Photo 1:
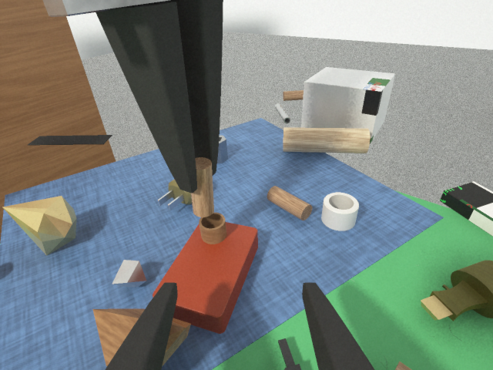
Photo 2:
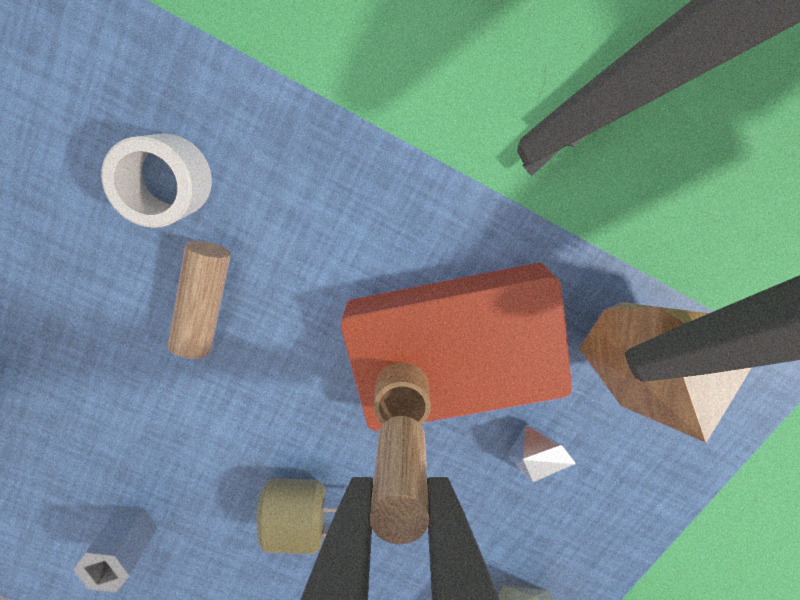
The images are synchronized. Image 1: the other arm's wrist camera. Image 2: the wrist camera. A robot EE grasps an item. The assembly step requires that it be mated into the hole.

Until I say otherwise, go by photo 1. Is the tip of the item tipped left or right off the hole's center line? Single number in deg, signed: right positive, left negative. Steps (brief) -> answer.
Tip at (203, 210)
30 mm back along its center line: (200, 174)
If it were straight, that would be at (197, 174)
The difference has a component of 2.9 px right
At about 1.57 px/mm, that's 2.9 / 1.57 = 1.8 mm
Its back end leans asin(1.8 / 30) = 3° that way, so its tip points left
=> -3
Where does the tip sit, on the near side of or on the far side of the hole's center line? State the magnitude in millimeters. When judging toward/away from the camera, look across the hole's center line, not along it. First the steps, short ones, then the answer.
Photo 1: tip at (203, 210), hole at (212, 220)
Photo 2: tip at (401, 436), hole at (402, 407)
Let g be the gap along the axis, d the offset away from photo 1's camera, and s the offset to the right in photo 1
s ≈ -4.6 mm
In photo 1 it looks 8.3 mm out along the axis: 0.75 g + 0.66 d + 0.01 s = 8.3
In photo 2 it looks -0.2 mm across the axis (right is positive): -0.75 d - 0.66 s = -0.2
Solving: g = 7.3 mm, d = 4.3 mm
=> Far side, 4.3 mm
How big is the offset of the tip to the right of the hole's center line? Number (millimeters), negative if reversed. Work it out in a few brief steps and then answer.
Tip at (203, 210), hole at (212, 220)
Gap along the axis ≈ 7.2 mm
Pushed straight in, it lands at (204, 217)
Its miss has a component of 6.6 px left
Scale that way ≈ 1.42 px/mm
Offset = 6.6 / 1.42 = 4.6 mm
=> -4.6
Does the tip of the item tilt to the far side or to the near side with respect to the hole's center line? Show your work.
Tip at (203, 210)
30 mm back along its center line: (200, 174)
If it were straight, that would be at (197, 174)
The difference has a component of 0.8 px to the near side
At about 0.84 px/mm, that's 0.8 / 0.84 = 1.0 mm
Its back end leans asin(1.0 / 30) = 2° that way, so its tip points to the far side
=> Far side
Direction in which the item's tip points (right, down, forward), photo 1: [-0.01, 0.81, 0.59]
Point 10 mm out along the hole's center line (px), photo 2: (402, 424)
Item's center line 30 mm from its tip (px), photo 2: (399, 497)
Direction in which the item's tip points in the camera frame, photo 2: [0.02, -0.28, 0.96]
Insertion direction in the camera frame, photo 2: [0.00, -0.35, 0.94]
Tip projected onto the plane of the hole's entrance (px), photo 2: (401, 424)
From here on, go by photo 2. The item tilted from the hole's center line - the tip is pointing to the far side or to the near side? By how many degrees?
Far side, 4°
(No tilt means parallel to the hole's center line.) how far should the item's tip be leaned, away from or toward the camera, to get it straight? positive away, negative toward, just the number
-4°
